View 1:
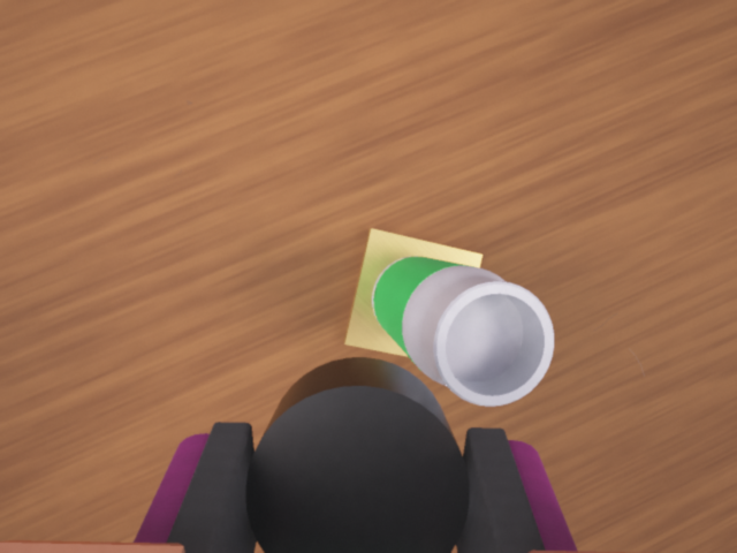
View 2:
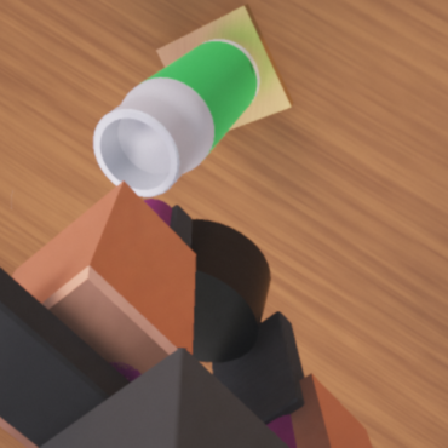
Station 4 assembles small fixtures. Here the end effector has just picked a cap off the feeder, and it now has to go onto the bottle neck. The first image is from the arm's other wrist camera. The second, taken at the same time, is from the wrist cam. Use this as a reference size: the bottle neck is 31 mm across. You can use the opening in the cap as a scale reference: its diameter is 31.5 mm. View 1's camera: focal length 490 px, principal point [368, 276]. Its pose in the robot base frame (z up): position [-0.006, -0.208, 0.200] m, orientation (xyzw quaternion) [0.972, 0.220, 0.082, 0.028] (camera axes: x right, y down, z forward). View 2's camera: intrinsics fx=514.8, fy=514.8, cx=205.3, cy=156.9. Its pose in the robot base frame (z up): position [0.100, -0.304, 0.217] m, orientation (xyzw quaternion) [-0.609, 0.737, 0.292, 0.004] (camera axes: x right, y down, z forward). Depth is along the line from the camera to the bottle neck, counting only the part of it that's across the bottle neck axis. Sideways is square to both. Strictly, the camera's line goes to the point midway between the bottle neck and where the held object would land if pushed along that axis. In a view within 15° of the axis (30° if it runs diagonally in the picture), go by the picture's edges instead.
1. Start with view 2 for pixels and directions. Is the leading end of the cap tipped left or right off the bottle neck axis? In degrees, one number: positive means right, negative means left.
-8

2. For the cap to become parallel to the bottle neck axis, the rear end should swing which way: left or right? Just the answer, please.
left

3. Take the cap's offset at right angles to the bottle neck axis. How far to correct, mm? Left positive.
38.5 mm

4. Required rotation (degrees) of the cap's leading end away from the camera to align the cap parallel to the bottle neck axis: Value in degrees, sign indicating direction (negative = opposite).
2
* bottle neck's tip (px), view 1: [495, 345]
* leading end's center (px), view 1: [359, 445]
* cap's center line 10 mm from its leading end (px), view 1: [358, 470]
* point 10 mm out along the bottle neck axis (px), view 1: [513, 355]
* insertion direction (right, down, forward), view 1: [-0.15, -0.09, 0.99]
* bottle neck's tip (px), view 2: [134, 155]
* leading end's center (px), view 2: [209, 267]
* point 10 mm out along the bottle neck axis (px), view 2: [118, 169]
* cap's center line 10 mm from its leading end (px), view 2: [199, 293]
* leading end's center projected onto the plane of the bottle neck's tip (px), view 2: [234, 224]
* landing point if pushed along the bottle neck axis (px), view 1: [347, 405]

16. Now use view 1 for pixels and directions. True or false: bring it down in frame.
False

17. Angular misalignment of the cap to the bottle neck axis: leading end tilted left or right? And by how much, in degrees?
8° right

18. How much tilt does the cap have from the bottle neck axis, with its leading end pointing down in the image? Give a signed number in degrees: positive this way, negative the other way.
1
